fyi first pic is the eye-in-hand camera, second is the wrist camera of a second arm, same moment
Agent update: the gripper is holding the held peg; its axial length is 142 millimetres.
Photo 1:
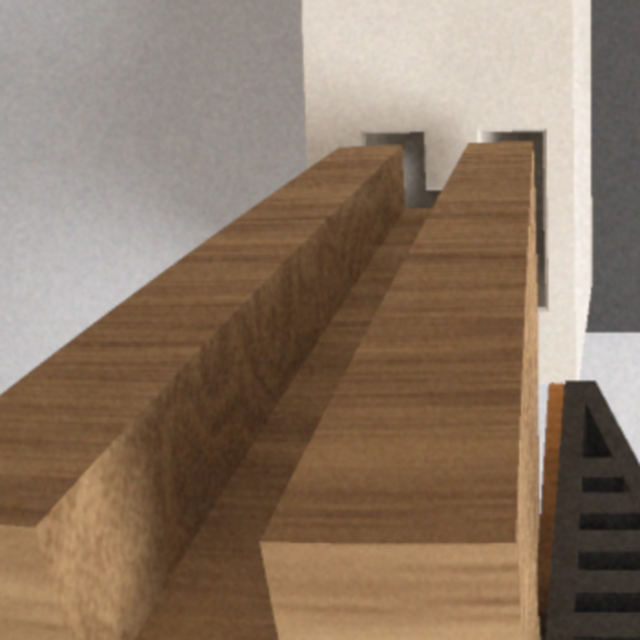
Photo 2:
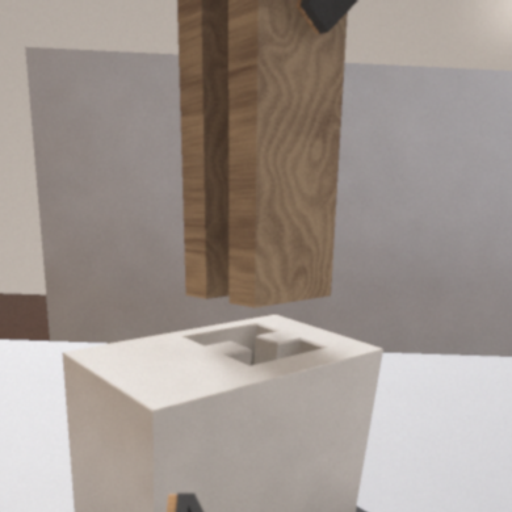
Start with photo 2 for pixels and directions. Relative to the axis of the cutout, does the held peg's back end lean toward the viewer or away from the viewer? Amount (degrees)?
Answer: Away, 4°
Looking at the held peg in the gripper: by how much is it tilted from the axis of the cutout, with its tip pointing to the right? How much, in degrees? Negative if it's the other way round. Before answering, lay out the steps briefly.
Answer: Tip at [257, 295]
50 mm back along its center line: [259, 142]
If it were straight, that would be at [268, 141]
The difference has a component of 8.9 px to the left
At about 3.07 px/mm, that's 8.9 / 3.07 = 2.9 mm
Its back end leans asin(2.9 / 50) = 3° that way, so its tip points to the right
Answer: 3
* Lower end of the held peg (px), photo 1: [439, 239]
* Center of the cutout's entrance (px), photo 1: [454, 221]
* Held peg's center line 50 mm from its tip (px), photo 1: [404, 320]
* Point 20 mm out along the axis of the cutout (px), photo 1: [436, 243]
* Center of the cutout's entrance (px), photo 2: [254, 341]
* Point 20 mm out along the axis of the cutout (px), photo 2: [258, 287]
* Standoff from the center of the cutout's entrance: 17.2 mm
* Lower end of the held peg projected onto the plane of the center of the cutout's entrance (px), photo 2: [254, 341]
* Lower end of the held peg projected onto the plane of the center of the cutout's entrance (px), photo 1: [454, 221]
